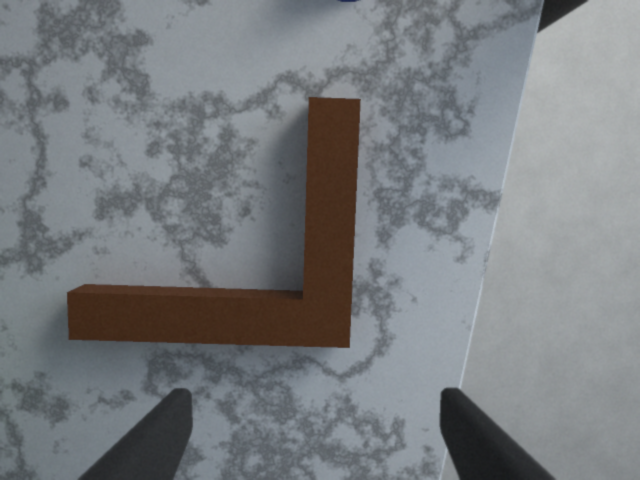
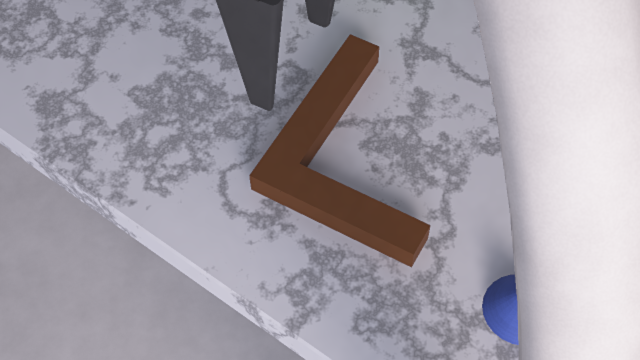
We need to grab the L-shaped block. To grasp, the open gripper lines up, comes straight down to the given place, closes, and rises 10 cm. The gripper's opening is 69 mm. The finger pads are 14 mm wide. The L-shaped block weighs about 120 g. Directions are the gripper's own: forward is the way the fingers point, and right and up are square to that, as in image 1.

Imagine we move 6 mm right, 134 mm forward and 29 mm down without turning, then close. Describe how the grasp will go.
A finger hits the L-shaped block on the way in.

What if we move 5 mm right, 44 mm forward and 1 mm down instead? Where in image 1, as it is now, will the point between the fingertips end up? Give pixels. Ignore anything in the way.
(328, 351)

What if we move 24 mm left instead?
(231, 409)

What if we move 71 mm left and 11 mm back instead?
(39, 431)
